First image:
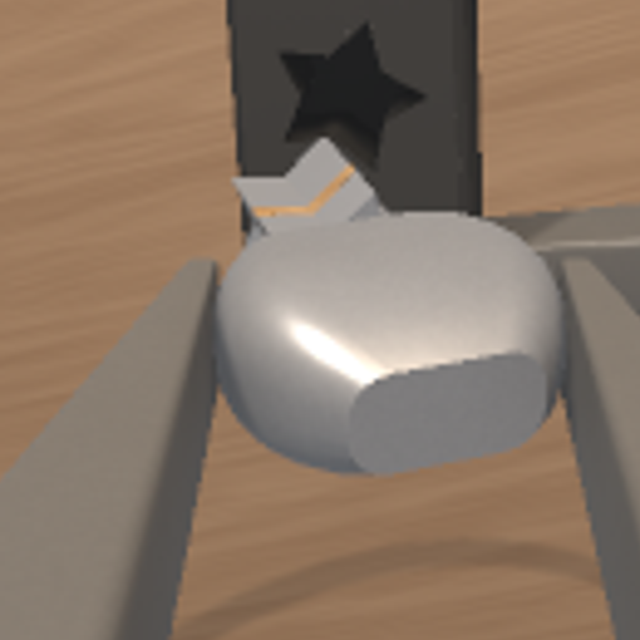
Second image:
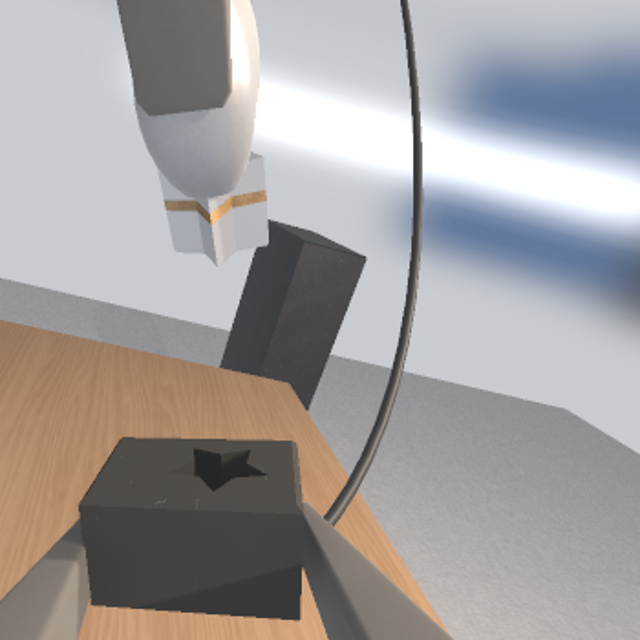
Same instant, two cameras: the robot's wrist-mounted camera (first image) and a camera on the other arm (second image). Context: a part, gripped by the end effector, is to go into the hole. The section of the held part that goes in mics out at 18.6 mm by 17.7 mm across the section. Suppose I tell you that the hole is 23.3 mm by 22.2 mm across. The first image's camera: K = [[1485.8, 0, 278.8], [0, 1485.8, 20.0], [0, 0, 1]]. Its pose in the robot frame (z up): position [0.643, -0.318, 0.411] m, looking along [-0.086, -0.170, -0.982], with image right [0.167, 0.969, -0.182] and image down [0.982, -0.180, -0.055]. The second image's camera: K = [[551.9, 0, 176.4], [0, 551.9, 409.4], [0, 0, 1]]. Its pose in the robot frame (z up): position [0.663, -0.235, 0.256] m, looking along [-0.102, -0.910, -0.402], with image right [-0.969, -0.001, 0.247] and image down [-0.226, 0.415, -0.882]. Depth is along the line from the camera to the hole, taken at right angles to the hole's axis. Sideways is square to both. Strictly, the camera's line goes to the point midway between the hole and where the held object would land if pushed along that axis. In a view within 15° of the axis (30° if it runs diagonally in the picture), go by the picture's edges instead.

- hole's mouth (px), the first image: (345, 97)
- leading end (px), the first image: (298, 214)
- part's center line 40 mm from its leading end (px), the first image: (432, 390)
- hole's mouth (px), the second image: (218, 466)
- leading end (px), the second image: (222, 241)
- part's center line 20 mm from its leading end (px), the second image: (209, 138)
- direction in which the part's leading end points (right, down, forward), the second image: [0.18, 0.67, 0.72]
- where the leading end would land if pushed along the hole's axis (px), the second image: (226, 471)
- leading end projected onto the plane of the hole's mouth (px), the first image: (361, 83)

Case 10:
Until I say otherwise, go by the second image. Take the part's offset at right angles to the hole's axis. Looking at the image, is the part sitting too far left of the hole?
No

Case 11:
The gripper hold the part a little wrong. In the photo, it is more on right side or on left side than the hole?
Right side

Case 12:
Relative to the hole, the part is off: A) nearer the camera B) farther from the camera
A

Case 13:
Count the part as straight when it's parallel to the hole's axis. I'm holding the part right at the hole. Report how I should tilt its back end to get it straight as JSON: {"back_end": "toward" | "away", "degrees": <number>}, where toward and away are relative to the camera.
{"back_end": "away", "degrees": 27}

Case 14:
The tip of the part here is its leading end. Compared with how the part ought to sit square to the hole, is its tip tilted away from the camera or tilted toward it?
Away from the camera

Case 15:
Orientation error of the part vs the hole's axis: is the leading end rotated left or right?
right

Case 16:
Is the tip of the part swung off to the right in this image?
Yes.
